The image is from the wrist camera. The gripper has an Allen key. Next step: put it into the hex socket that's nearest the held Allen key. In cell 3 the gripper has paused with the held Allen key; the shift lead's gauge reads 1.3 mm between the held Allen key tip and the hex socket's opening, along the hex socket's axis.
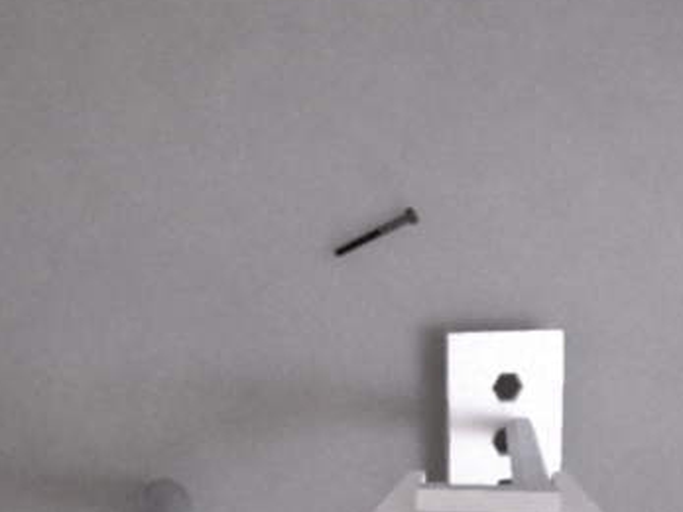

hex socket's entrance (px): [507, 441]
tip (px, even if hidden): [521, 429]
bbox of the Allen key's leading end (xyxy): [508, 417, 533, 440]
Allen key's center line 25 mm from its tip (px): [525, 449]
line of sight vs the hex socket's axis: 24°
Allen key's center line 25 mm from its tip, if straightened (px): [550, 449]
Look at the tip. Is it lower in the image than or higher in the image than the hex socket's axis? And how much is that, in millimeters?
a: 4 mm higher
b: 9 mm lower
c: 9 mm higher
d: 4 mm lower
a
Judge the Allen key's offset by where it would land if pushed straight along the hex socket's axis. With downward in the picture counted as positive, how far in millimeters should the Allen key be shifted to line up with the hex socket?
+4 mm
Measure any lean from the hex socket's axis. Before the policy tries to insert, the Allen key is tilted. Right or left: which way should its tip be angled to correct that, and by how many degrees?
Left, 17 degrees
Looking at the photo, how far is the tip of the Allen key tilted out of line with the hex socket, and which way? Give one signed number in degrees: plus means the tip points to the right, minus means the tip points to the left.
17°
